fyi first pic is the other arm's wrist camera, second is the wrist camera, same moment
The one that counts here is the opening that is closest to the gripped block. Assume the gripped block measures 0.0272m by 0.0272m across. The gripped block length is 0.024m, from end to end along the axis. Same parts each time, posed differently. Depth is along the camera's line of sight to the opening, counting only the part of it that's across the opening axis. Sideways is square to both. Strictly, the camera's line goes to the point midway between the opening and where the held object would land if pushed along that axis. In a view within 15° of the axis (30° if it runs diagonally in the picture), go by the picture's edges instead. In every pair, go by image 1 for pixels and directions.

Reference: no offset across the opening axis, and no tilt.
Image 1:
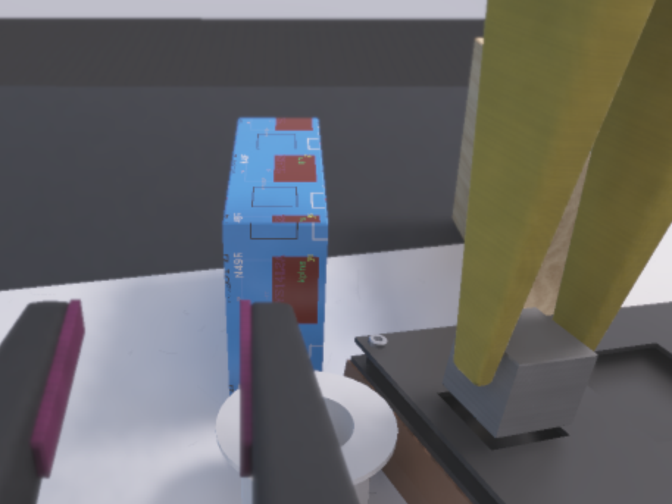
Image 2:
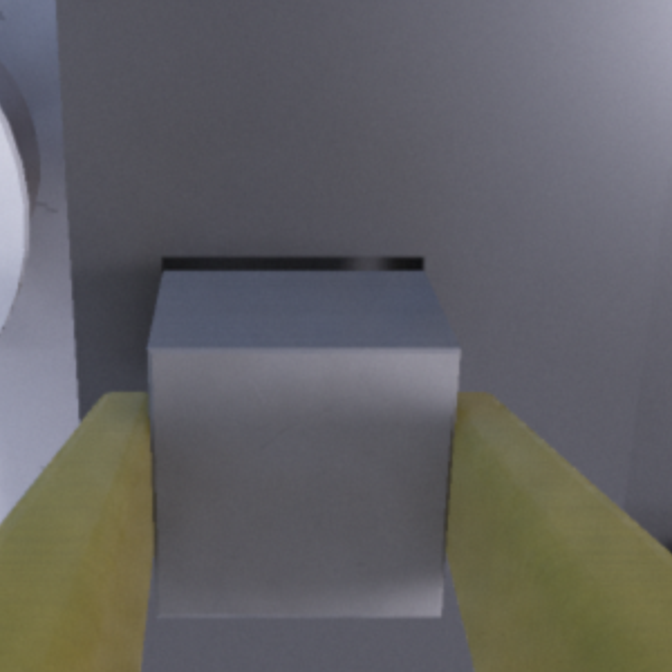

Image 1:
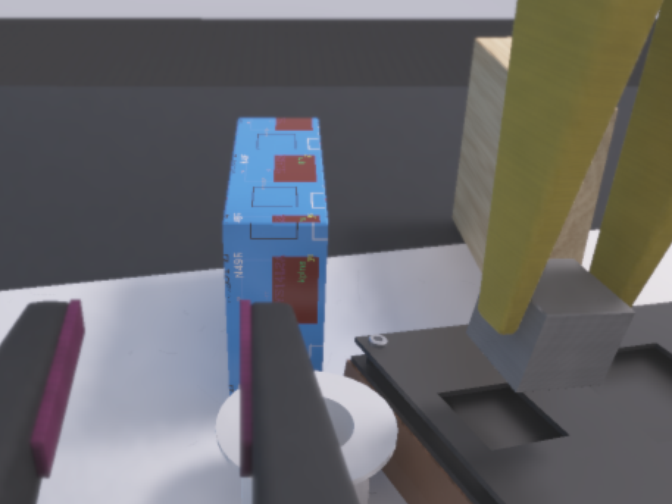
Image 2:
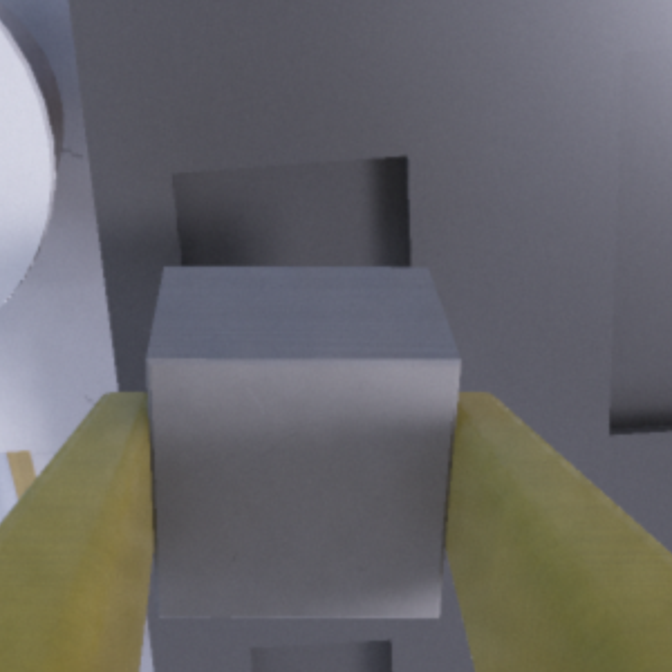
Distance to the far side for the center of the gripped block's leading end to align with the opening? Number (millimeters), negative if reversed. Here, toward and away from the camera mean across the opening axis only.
4.4
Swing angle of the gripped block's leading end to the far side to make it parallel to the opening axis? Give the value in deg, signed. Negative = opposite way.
-3
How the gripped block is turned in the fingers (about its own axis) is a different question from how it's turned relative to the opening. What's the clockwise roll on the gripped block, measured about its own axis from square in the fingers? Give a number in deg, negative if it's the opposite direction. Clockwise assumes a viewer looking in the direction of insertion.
0
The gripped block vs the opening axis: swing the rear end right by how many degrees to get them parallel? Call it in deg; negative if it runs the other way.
-3
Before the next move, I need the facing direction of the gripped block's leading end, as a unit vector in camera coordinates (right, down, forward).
[-0.15, 0.82, 0.55]
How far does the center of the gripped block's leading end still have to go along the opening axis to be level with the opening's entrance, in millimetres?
22.6 mm

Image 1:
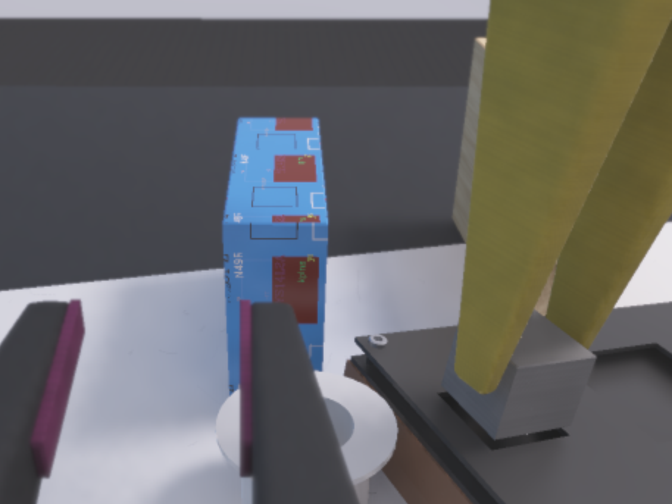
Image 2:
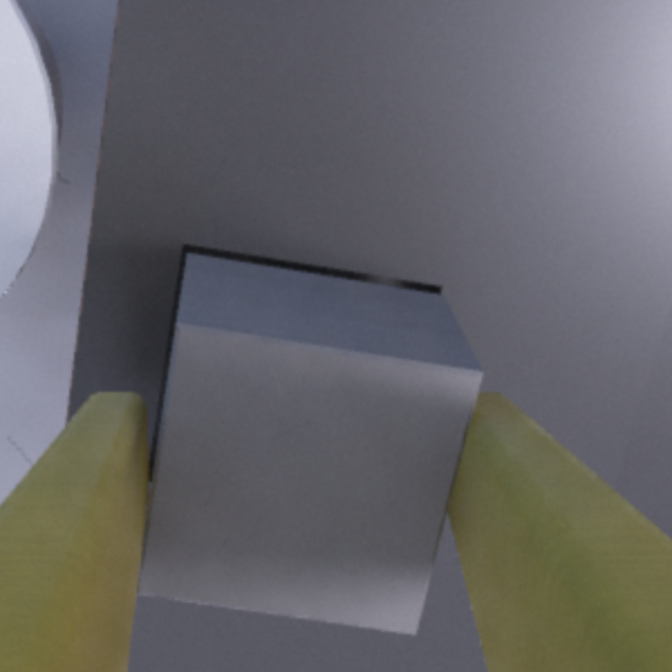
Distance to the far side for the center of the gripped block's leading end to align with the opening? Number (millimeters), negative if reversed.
-0.3
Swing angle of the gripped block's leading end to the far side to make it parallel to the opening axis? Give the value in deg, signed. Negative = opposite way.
0
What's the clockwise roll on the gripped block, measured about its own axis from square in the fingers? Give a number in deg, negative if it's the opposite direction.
10
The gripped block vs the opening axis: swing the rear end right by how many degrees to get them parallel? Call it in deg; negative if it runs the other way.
0
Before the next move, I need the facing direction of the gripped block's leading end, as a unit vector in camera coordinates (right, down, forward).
[-0.12, 0.86, 0.50]
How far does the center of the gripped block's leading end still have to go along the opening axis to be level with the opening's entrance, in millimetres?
2.5 mm

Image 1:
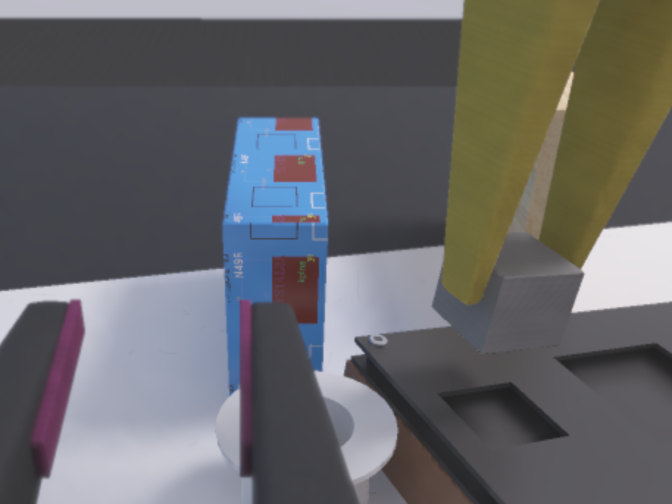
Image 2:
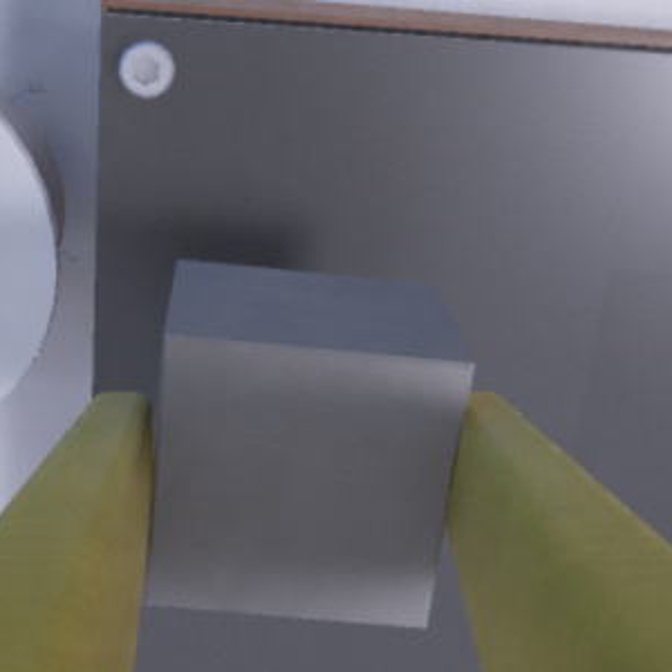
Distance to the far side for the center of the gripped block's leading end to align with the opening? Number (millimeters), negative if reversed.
-10.0
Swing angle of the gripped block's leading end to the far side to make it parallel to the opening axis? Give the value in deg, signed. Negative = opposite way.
0
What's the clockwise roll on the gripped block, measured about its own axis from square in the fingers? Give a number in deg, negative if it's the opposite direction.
6
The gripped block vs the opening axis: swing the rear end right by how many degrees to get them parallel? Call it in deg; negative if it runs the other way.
0
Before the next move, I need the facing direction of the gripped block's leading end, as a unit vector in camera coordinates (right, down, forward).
[-0.13, 0.86, 0.50]
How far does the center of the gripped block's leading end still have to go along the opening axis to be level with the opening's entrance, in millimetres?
21.8 mm
